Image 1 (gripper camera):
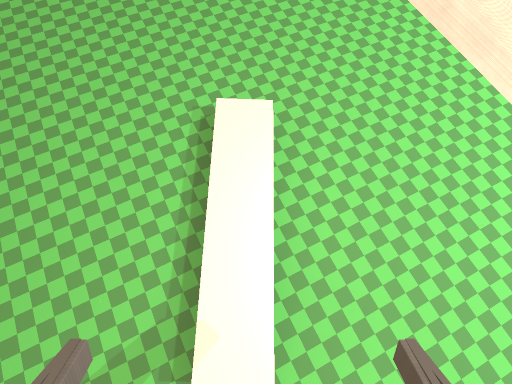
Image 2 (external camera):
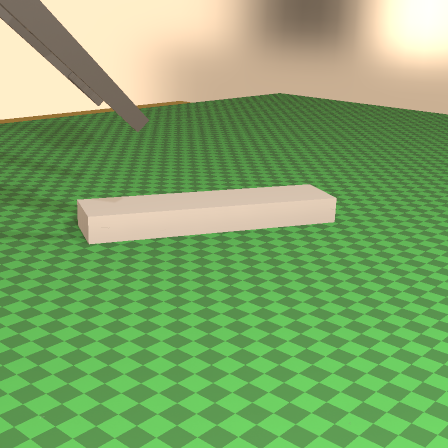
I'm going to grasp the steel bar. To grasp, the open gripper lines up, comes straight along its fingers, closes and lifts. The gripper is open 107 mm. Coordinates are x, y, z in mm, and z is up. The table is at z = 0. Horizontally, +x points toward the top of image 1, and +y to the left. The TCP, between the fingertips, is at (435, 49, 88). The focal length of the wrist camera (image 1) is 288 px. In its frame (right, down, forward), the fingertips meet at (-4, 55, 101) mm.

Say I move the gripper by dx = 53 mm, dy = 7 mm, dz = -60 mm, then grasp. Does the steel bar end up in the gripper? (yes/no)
no

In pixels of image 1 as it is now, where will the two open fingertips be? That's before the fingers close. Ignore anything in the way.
(147, 237) and (322, 239)

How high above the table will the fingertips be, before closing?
28 mm
